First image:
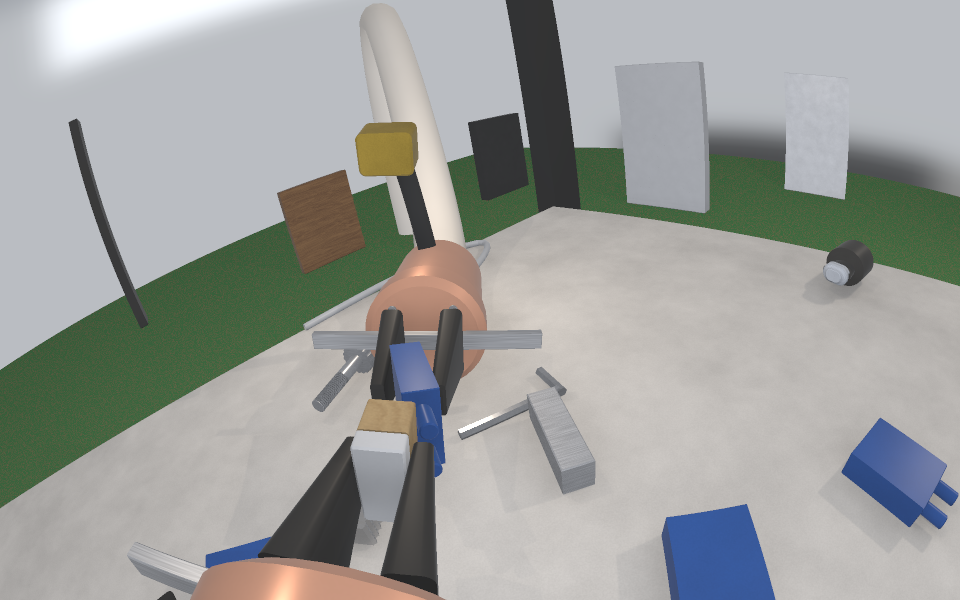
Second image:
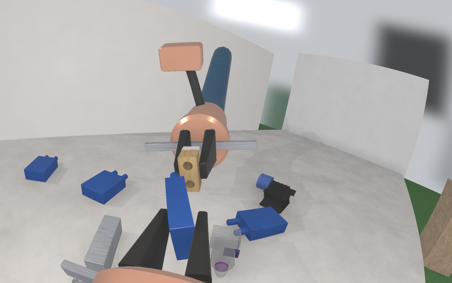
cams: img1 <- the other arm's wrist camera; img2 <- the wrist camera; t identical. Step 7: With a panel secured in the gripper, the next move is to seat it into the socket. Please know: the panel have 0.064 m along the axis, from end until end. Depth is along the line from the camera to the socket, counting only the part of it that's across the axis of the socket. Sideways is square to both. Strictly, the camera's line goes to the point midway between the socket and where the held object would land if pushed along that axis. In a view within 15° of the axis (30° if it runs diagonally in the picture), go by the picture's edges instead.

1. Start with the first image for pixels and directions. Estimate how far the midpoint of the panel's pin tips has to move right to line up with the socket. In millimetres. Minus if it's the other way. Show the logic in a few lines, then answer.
Tip at (431, 452), socket at (394, 439)
Gap along the axis ≈ 2.0 mm
Pushed straight in, it lands at (431, 456)
Its miss has a component of 38.9 px right
Scale that way ≈ 2.87 px/mm
Offset = 38.9 / 2.87 = 13.6 mm
So: -13.6
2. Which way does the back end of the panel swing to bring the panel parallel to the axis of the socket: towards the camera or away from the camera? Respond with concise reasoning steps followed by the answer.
Tip at (431, 452)
50 mm back along its center line: (411, 389)
If it were straight, that would be at (442, 377)
The difference has a component of 15.2 px away from the camera
At about 1.8 px/mm, that's 15.2 / 1.8 = 8.4 mm
Its back end leans asin(8.4 / 50) = 10° that way, so its tip points towards the camera
So: Towards
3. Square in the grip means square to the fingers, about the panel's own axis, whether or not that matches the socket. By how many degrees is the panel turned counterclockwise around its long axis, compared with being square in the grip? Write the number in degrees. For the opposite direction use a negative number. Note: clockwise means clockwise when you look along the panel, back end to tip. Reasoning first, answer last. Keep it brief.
Across its tip, its midline runs from (421, 453) to (441, 450)
Square in the fingers, that would run from (421, 453) to (441, 451)
So it's rolled about 1° clockwise
So: -1
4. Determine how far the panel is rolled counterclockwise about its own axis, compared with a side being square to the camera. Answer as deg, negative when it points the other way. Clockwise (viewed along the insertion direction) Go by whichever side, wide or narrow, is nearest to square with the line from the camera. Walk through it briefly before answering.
Across its tip, its midline runs from (421, 453) to (441, 450)
Square to the camera, that would run from (422, 455) to (440, 449)
So it's rolled about 10° counterclockwise
So: 10
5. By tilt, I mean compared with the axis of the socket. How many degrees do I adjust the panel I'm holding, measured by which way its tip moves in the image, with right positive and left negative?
-14°
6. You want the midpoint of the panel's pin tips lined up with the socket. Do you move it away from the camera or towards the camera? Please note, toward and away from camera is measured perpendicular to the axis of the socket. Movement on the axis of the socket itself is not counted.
Towards
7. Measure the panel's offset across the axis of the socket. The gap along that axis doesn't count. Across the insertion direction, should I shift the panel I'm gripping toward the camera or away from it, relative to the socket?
I should shift it toward the camera.
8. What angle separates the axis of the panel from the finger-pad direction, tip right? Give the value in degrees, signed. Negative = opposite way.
16
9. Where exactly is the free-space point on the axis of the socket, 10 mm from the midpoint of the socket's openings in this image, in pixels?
(399, 421)
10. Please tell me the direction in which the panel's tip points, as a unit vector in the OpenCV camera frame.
[0.29, 0.26, -0.92]
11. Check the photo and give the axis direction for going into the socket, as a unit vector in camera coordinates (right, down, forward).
[0.01, 0.38, -0.93]
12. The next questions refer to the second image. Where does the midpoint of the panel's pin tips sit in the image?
(175, 183)
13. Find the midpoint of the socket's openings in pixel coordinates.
(188, 175)
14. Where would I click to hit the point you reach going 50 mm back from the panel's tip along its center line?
(181, 228)
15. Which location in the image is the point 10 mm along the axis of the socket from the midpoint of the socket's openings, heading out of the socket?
(186, 181)
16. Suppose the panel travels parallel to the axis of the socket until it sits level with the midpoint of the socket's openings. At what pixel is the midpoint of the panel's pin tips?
(175, 182)
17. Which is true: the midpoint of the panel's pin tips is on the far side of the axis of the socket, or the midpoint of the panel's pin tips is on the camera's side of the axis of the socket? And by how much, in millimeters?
Far side, 11.4 mm
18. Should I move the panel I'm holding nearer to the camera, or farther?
I should move it nearer.
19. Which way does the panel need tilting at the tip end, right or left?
Right
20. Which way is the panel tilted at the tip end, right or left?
Left
